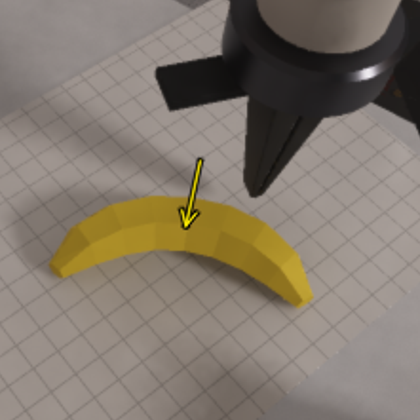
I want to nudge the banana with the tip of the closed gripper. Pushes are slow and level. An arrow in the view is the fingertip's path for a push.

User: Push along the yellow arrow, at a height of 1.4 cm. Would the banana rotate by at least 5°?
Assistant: No
